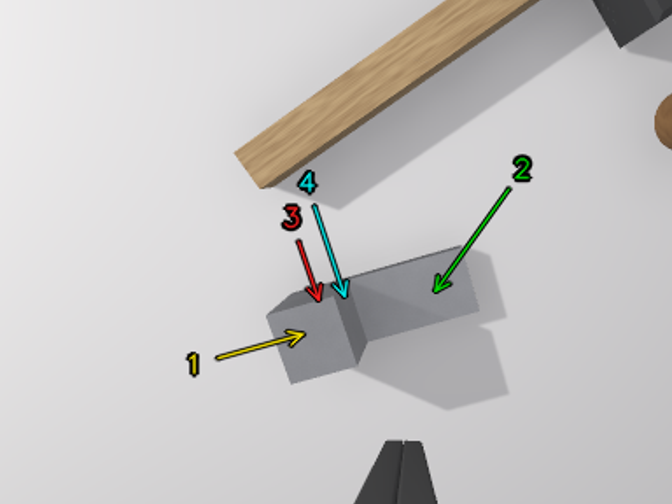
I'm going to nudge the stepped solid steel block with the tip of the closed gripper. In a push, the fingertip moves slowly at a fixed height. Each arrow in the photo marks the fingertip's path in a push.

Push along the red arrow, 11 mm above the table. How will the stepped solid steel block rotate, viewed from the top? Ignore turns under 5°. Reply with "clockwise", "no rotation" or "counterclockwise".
counterclockwise
